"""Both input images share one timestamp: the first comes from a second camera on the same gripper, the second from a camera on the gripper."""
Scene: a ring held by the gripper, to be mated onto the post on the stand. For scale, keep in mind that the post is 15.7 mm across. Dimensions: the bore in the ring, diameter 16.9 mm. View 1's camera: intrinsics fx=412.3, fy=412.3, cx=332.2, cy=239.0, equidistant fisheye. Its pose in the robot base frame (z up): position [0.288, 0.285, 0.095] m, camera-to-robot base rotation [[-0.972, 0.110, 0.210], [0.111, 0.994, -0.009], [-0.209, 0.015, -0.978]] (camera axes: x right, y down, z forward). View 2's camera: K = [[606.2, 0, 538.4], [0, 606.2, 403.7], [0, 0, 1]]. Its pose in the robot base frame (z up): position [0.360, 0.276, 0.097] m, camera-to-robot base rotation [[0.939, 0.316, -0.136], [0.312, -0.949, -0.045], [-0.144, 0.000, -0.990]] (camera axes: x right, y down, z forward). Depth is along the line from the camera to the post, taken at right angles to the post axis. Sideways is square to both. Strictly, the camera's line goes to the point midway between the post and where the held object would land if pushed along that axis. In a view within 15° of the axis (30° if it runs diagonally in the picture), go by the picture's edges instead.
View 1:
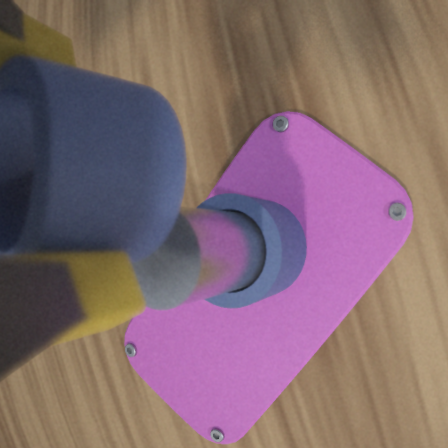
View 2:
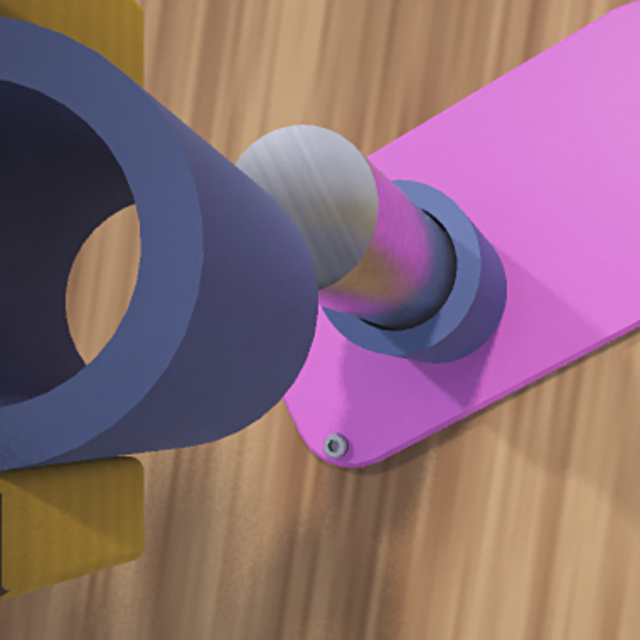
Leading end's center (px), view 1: (122, 172)
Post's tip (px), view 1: (156, 257)
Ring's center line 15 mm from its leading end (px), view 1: (21, 169)
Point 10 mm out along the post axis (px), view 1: (111, 261)
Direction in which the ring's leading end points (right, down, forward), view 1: [0.36, -0.09, 0.93]
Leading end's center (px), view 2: (173, 302)
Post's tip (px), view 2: (297, 209)
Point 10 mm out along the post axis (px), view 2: (227, 168)
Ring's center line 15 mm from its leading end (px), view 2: (17, 256)
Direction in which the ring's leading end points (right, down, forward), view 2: [-0.03, 0.00, 1.00]
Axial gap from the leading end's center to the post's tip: 9 mm
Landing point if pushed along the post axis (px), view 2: (243, 318)
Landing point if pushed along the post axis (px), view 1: (161, 180)

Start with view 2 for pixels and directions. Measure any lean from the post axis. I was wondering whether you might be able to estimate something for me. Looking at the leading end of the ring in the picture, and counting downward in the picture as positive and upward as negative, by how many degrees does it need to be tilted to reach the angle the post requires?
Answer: -4°

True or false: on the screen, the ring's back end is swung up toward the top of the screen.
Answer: True

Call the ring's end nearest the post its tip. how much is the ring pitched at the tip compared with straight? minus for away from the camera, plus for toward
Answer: -9°

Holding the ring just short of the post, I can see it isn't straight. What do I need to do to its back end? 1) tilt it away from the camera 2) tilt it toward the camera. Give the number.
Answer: 1

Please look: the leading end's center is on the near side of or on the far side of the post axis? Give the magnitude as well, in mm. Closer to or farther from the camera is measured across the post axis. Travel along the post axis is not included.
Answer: Far side, 1 mm

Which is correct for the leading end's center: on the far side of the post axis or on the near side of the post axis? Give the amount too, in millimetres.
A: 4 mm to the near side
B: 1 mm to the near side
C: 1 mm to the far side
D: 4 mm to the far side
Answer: C

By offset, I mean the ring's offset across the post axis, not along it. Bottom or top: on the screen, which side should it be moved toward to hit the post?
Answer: top

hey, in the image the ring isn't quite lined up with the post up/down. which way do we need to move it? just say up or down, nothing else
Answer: up

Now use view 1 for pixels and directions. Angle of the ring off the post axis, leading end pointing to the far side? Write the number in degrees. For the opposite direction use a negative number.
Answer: -9

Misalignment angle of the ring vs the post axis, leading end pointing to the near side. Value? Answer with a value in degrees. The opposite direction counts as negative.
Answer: 9
